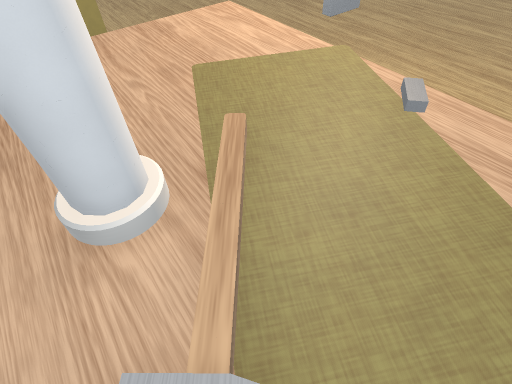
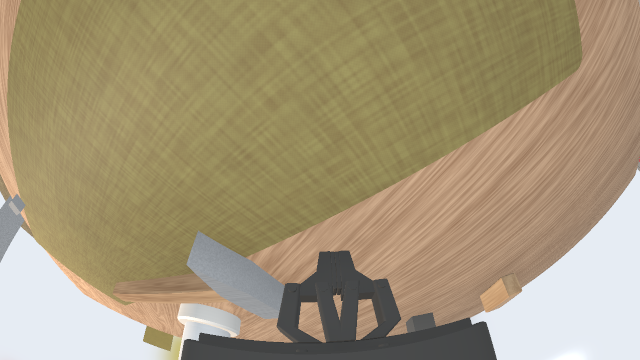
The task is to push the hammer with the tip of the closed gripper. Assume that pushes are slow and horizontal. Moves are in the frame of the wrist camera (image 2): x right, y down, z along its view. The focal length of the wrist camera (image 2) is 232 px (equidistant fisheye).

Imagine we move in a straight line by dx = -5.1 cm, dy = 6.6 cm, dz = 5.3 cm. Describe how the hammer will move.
It slides, and turns clockwise by about 25° (seen from above).

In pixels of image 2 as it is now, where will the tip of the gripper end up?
(270, 304)

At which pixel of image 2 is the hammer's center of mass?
(231, 289)
